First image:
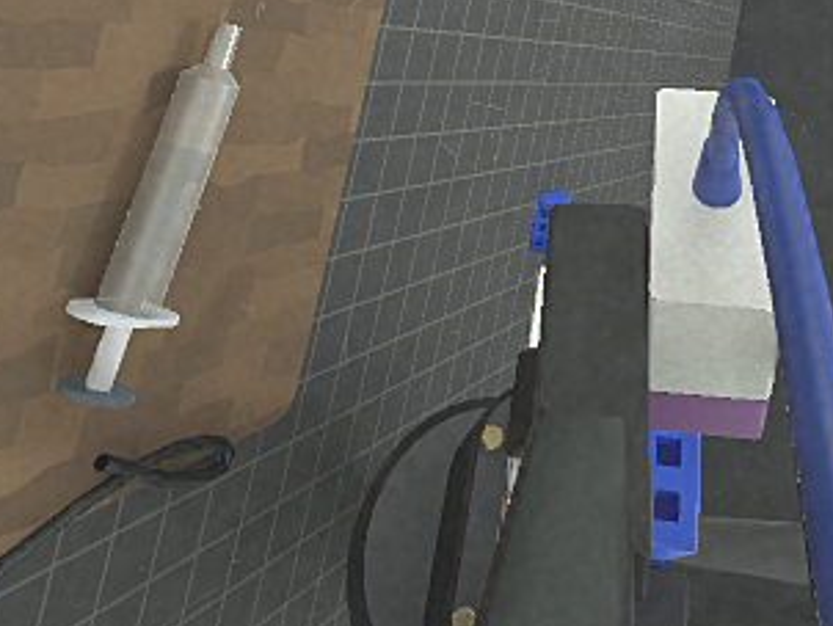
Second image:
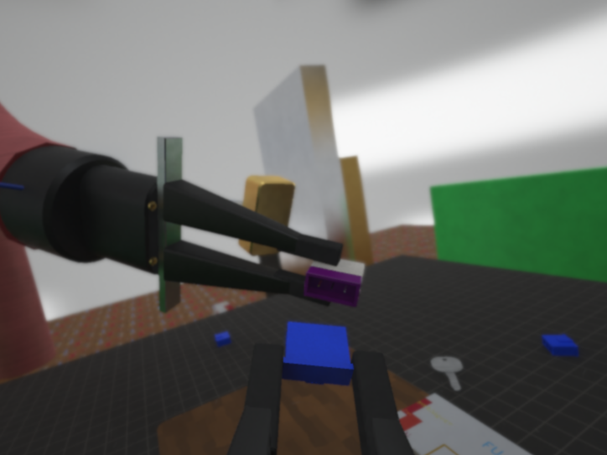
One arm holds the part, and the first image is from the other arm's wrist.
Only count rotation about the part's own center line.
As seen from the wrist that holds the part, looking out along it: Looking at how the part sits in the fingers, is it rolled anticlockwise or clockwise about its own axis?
clockwise
